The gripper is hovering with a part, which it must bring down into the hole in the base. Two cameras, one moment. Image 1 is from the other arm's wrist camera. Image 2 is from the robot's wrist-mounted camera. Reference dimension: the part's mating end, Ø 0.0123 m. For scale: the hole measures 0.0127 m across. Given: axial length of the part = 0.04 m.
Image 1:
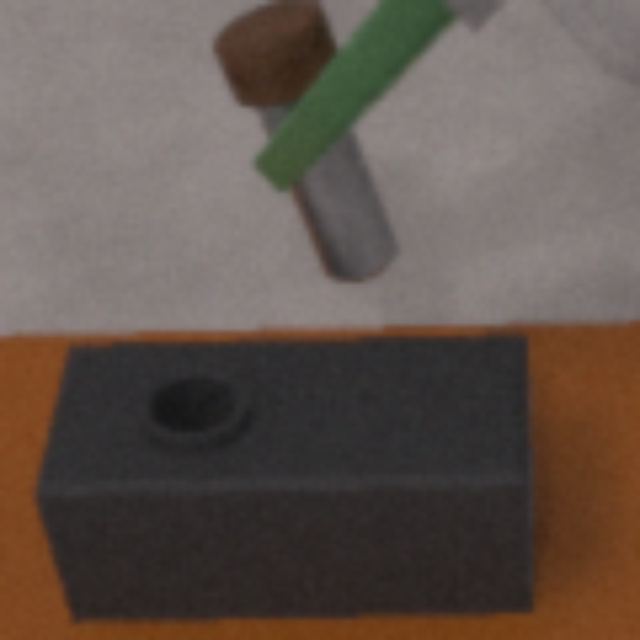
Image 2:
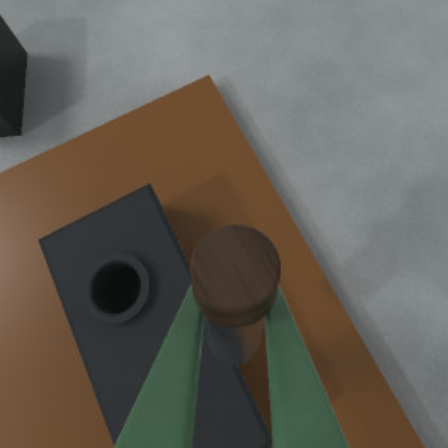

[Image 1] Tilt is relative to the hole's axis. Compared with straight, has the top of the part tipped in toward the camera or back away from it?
It has tipped 11.4 degrees back away from the camera.
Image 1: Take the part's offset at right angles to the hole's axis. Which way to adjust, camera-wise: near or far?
Near.
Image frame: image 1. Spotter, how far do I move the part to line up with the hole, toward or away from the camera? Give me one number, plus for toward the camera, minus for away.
+16.2 mm
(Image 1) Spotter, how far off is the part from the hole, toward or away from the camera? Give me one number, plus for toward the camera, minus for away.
-16.2 mm
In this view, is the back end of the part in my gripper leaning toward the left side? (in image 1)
Yes
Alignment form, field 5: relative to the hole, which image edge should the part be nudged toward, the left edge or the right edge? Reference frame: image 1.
Left edge
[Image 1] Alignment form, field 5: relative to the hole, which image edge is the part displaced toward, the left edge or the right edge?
Right edge
